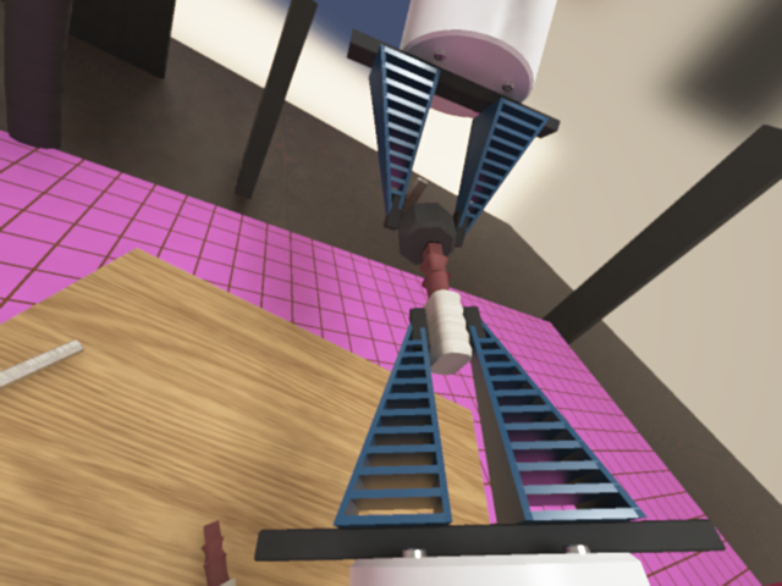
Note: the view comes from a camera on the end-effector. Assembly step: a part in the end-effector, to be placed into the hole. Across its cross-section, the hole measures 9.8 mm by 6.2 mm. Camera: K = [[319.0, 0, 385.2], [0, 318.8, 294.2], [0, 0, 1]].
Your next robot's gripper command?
It's lined up and straight, so guide it straight in.
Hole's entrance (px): (430, 248)
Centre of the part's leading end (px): (430, 248)
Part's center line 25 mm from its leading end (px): (437, 289)
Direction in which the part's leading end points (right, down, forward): [-0.02, -0.77, 0.64]

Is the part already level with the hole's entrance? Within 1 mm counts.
Yes
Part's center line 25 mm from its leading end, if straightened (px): (437, 289)
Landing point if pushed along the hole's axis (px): (430, 248)
